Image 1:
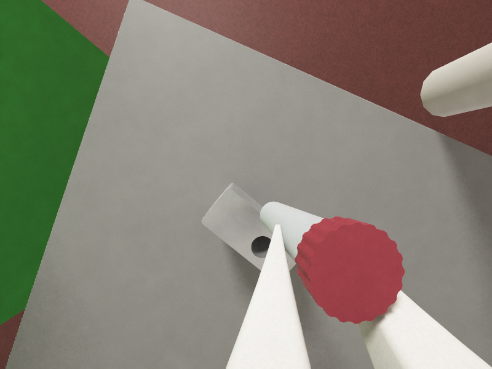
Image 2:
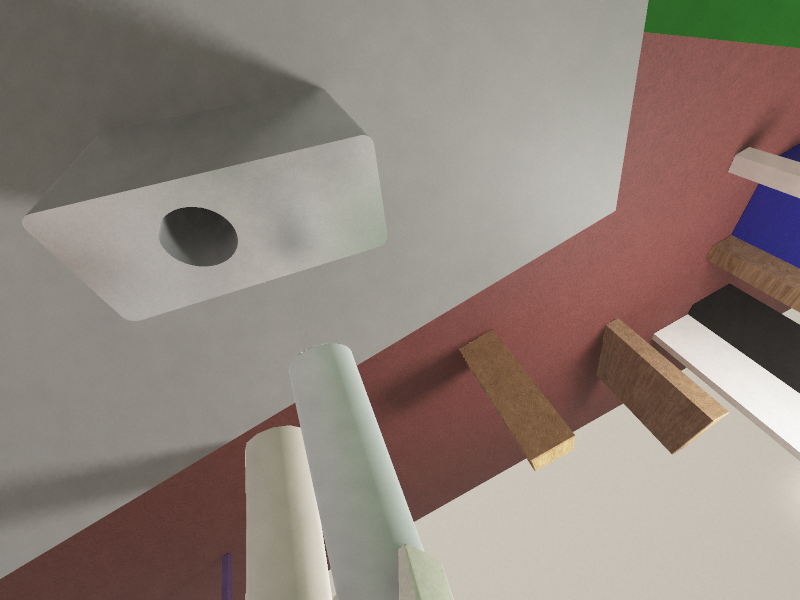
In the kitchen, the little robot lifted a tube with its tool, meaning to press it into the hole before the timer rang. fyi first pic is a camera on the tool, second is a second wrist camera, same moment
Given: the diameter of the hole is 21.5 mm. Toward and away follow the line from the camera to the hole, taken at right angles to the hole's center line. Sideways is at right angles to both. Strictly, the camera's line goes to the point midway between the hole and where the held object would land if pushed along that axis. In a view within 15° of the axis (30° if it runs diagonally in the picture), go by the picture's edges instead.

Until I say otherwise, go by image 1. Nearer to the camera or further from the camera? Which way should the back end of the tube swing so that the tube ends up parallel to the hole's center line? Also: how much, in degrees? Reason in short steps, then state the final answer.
Leading end at (273,215)
50 mm back along its center line: (295,230)
If it were straight, that would be at (289,239)
The difference has a component of 6.6 px nearer to the camera
At about 1.95 px/mm, that's 6.6 / 1.95 = 3.4 mm
Its back end leans asin(3.4 / 50) = 4° that way, so its leading end points further from the camera
Answer: further, 4°

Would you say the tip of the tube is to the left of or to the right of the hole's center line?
right

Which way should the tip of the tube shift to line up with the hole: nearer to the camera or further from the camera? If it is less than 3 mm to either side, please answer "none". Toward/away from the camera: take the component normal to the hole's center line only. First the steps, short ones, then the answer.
Image 1: leading end at (273,215), hole at (262,247)
Image 2: leading end at (320,360), hole at (199,238)
Let g be the gap along the axis, d the offset away from image 1's camera, and s the offset to the right in image 1
s ≈ 18.4 mm
In image 1 it looks -19.9 mm out along the axis: 0.4 g + 0.91 d - 0.11 s = -19.9
In image 2 it looks 32.5 mm out along the axis: 0.52 g + 0.06 d + 0.85 s = 32.5
Solving: g = 36.5 mm, d = -35.7 mm
Answer: further

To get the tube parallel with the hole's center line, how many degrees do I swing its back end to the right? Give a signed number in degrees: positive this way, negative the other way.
-5
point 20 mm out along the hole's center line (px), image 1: (265,256)
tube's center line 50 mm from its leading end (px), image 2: (371,535)
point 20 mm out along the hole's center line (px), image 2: (195,276)
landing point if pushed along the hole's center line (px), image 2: (303,290)
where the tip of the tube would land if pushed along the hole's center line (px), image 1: (266,205)

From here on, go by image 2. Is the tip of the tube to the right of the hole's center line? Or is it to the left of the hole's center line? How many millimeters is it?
right, 31.7 mm

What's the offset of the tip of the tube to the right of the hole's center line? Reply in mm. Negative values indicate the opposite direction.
31.7

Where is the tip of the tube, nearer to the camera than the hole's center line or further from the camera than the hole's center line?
further
